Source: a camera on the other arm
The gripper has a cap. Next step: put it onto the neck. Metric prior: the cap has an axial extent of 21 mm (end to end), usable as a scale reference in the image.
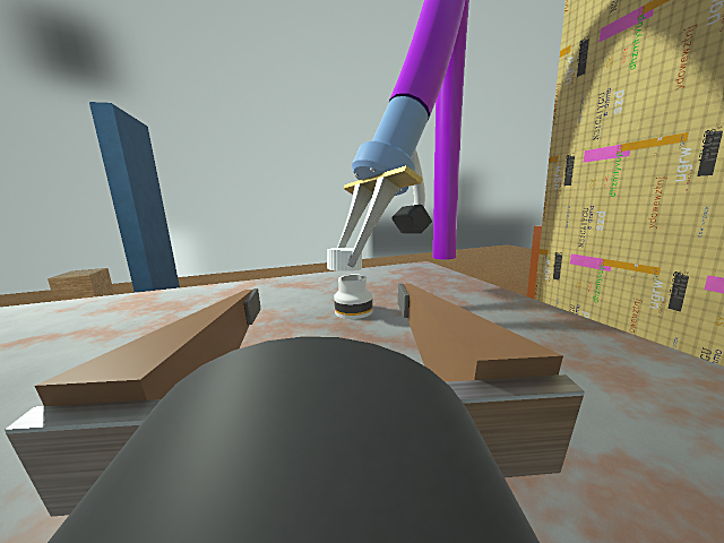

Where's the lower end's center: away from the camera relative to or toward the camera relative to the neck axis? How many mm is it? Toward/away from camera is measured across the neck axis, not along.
Can't tell exactly from this view: probably between 11 mm toward and 9 mm away. A closer look or another angle would help.

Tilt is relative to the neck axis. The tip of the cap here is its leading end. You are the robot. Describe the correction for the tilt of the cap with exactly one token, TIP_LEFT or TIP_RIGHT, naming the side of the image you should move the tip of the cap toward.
TIP_RIGHT

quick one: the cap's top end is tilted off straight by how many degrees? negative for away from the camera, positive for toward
-5°

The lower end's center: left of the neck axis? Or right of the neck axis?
left

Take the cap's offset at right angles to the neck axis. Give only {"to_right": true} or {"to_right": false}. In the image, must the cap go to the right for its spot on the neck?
{"to_right": true}
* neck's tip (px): (352, 277)
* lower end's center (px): (344, 268)
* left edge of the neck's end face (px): (338, 278)
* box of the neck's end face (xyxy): [338, 274, 365, 281]
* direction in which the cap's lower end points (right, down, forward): [-0.01, 0.99, 0.14]
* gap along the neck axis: 12 mm
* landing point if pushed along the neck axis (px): (345, 279)
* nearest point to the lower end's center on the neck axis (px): (351, 267)
